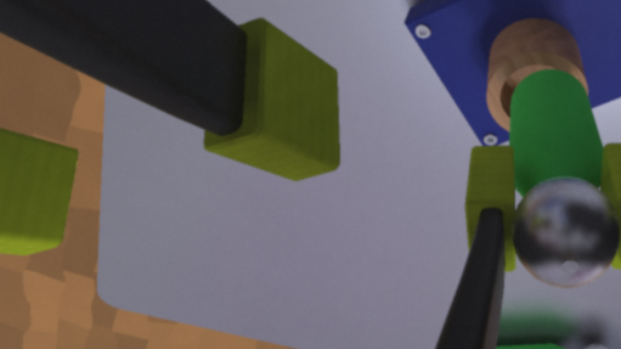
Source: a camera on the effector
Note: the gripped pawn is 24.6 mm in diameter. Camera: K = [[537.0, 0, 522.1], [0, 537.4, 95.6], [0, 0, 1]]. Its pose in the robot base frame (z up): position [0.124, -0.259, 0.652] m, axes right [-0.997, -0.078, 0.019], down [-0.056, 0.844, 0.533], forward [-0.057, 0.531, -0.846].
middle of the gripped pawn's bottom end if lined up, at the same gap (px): [539, 124]
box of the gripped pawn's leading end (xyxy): [512, 70, 587, 138]
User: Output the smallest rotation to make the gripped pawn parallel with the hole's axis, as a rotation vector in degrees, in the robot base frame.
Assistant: [-10, -2, 0]
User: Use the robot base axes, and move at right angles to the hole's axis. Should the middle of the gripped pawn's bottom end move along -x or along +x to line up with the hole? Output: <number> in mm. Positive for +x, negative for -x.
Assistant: 2
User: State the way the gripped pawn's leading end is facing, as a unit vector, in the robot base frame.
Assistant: [-0.03, 0.17, -0.99]
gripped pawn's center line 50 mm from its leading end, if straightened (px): [562, 221]
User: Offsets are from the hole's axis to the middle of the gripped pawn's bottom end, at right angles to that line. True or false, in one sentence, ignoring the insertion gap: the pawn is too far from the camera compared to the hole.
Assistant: False, it is not too far from the camera.
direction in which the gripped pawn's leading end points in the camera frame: [0.00, -0.38, 0.92]
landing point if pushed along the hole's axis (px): [546, 78]
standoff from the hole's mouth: 16 mm
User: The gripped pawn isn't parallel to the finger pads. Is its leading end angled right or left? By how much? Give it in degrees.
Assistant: right, 0.8 degrees
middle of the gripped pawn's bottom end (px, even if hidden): [549, 105]
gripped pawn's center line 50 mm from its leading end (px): [560, 192]
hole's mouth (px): [537, 97]
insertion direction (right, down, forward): [-0.02, -0.53, 0.85]
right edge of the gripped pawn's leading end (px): [586, 101]
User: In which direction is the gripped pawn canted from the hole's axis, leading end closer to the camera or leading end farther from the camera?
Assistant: farther
